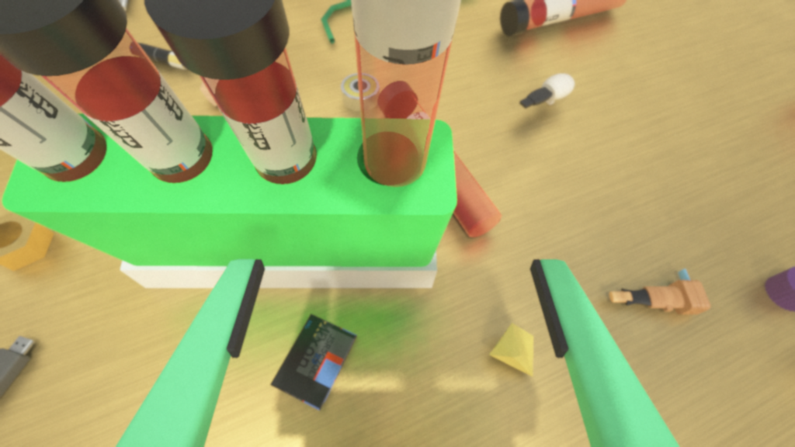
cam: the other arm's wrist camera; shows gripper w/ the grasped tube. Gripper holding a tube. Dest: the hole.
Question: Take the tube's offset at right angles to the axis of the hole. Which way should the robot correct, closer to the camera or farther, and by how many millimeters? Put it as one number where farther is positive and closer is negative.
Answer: +2 mm

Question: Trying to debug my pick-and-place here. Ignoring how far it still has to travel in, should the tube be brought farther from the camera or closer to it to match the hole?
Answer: Farther

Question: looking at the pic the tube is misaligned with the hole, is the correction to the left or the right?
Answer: to the left

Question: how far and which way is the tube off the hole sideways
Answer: 3 mm right

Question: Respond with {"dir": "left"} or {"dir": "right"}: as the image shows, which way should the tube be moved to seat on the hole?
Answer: {"dir": "left"}
